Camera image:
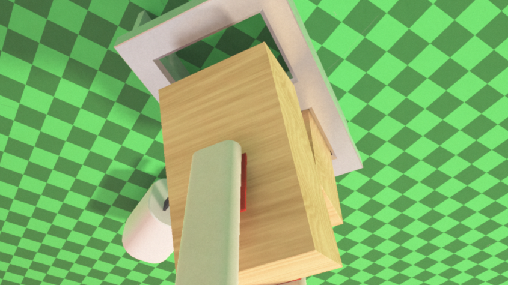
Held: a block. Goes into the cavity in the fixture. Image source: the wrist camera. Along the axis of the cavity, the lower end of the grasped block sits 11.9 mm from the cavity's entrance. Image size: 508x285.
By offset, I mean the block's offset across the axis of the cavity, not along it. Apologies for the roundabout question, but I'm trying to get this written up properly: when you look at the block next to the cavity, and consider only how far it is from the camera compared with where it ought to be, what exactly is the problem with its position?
It's too close to the camera

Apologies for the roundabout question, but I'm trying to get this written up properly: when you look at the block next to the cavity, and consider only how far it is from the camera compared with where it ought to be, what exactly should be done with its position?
Move it farther from the camera

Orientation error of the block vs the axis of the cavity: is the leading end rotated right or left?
left

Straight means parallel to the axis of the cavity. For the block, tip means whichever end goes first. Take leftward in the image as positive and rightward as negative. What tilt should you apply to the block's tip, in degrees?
-12°

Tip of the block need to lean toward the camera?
No

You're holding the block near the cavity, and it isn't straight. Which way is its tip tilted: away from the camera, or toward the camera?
toward

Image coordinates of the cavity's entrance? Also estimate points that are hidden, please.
[227, 71]

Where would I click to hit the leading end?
[228, 87]

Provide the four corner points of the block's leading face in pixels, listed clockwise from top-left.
[158, 89], [264, 41], [294, 85], [200, 123]

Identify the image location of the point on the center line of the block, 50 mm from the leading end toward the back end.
[252, 214]

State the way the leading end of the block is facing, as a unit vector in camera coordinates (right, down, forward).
[-0.17, -0.88, 0.44]

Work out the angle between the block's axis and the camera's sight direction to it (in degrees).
54°

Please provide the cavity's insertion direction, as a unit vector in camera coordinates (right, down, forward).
[0.00, -0.71, 0.70]

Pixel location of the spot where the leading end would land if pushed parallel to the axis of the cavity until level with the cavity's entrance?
[229, 69]

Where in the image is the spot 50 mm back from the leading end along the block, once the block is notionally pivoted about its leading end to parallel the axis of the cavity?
[222, 190]
